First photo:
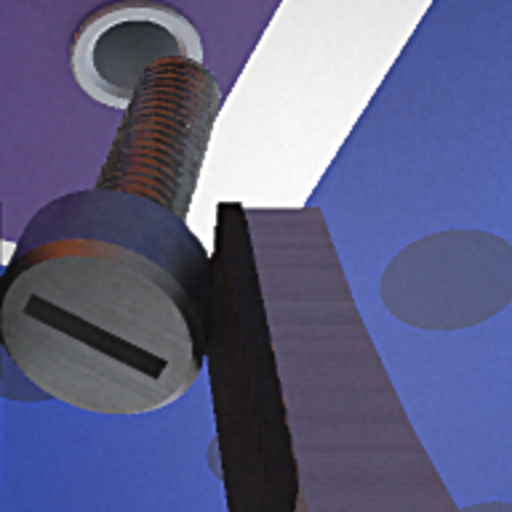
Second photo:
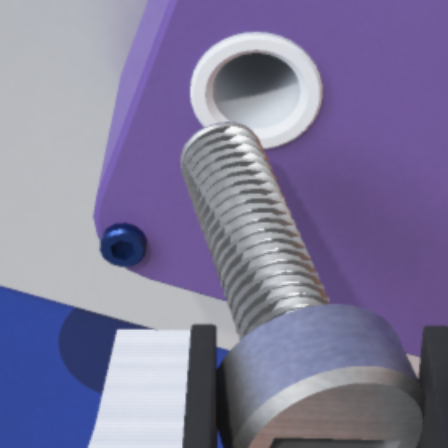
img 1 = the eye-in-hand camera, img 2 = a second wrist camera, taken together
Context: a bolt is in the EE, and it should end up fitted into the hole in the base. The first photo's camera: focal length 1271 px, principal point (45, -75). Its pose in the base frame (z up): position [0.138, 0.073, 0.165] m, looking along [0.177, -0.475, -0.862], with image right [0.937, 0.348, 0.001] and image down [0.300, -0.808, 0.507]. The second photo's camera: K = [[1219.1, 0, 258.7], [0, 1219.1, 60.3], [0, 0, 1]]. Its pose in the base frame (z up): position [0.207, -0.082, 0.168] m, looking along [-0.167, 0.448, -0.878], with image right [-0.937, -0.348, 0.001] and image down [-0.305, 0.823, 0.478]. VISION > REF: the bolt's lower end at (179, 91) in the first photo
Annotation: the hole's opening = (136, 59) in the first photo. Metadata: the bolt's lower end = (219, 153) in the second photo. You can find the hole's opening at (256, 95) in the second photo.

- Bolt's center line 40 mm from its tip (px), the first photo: (101, 315)
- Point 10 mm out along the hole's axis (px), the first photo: (141, 110)
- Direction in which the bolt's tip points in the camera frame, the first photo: [0.26, -0.38, 0.88]
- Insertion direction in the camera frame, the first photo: [0.00, -0.51, 0.86]
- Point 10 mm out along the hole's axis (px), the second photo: (256, 138)
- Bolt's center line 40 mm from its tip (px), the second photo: (324, 423)
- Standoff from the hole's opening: 9 mm
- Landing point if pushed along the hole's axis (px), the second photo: (221, 111)
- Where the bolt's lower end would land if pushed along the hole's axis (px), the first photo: (172, 43)

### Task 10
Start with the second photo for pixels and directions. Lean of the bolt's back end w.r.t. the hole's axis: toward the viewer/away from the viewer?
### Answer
Away

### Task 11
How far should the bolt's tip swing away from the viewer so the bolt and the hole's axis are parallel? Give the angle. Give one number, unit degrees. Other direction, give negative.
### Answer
6

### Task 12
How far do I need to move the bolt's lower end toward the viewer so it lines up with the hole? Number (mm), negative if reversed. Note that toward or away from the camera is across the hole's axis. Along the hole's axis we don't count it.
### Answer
3

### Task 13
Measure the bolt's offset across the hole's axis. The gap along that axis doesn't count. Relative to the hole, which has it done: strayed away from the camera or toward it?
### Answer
away

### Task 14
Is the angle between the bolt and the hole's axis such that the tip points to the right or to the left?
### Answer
Left

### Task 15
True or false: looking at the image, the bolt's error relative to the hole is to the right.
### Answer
False

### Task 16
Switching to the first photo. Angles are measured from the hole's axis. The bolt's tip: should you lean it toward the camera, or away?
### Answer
toward
